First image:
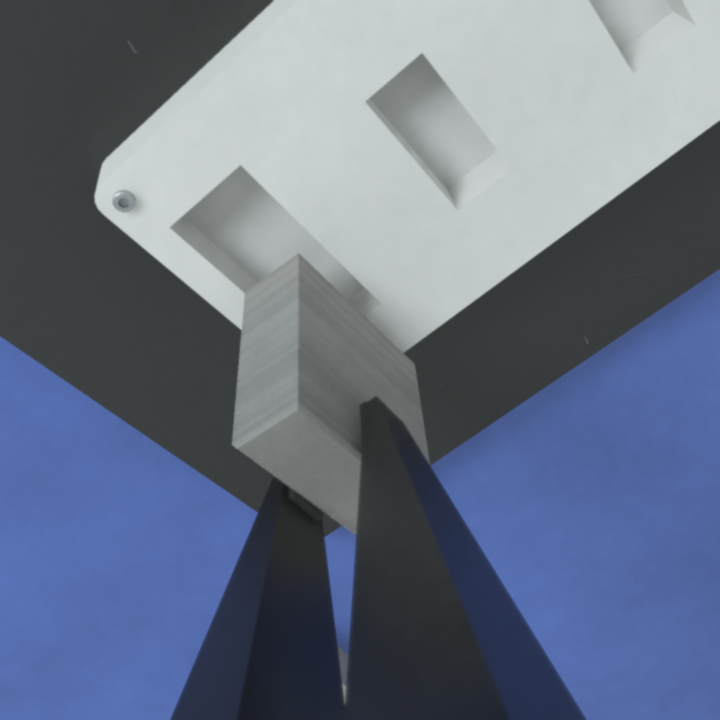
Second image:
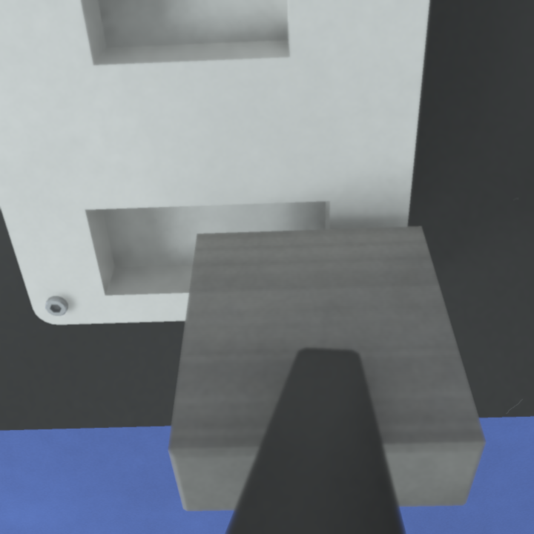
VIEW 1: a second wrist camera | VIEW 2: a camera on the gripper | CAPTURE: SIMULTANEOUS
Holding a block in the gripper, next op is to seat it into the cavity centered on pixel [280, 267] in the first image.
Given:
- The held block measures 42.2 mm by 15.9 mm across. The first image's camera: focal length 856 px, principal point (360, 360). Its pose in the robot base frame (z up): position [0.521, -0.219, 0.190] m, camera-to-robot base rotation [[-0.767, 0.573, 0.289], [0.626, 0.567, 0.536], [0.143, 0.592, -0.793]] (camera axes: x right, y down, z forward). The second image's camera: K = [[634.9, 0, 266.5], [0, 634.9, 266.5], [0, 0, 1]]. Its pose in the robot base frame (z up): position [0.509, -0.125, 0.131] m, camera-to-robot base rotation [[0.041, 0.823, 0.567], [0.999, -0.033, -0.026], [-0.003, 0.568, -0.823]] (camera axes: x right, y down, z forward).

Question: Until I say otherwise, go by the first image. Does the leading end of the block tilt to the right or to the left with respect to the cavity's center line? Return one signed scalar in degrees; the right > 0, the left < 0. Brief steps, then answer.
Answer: Leading end at (333, 327)
30 mm back along its center line: (337, 418)
If it were straight, that would be at (350, 409)
The difference has a component of 14.4 px to the left
At about 4.87 px/mm, that's 14.4 / 4.87 = 3.0 mm
Its rear end leans asin(3.0 / 30) = 6° that way, so its leading end points to the right
So: 6

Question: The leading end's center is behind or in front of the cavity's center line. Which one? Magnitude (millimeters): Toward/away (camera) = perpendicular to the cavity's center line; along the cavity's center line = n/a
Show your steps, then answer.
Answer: The first image: leading end at (333, 327), cavity at (280, 267)
The second image: leading end at (308, 259), cavity at (211, 250)
Let g be the gap along the axis, d the offset away from the first image's camera, and s the offset to the right in the first image
s ≈ 9.4 mm
In the first image it looks 15.3 mm out along the axis: 0.51 g + 0.86 d - 0.04 s = 15.3
In the second image it looks 19.1 mm across the axis (right is positive): 0.93 d + 0.36 s = 19.1
Solving: g = 2.2 mm, d = 16.9 mm
So: behind, 16.9 mm

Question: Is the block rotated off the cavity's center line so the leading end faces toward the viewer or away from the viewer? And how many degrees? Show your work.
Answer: Leading end at (333, 327)
30 mm back along its center line: (337, 418)
If it were straight, that would be at (350, 409)
The difference has a component of 6.8 px away from the viewer
At about 3.69 px/mm, that's 6.8 / 3.69 = 1.8 mm
Its rear end leans asin(1.8 / 30) = 3° that way, so its leading end points toward the viewer
So: toward, 3°

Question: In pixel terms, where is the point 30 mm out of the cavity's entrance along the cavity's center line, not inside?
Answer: (291, 345)

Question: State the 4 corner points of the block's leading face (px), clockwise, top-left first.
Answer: (250, 290), (298, 255), (409, 361), (363, 390)

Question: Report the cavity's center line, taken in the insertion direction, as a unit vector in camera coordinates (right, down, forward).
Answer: [-0.14, -0.59, 0.79]

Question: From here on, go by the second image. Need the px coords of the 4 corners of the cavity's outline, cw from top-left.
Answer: (84, 209), (330, 201), (328, 288), (105, 295)

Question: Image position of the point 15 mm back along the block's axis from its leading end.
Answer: (312, 313)

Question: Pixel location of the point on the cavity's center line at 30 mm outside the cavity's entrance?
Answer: (198, 352)

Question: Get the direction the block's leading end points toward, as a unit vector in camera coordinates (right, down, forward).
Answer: [0.00, -0.66, 0.75]

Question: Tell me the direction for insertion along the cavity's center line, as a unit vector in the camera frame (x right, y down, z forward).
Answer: [0.00, -0.57, 0.82]

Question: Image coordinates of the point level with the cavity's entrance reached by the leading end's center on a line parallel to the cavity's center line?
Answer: (307, 252)

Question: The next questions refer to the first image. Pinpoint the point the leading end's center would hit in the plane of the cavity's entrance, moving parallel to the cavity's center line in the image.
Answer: (332, 321)

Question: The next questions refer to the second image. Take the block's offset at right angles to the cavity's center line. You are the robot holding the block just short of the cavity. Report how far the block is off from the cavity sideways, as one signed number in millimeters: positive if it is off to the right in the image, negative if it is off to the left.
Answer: +19.3 mm

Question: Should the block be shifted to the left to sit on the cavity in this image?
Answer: Yes
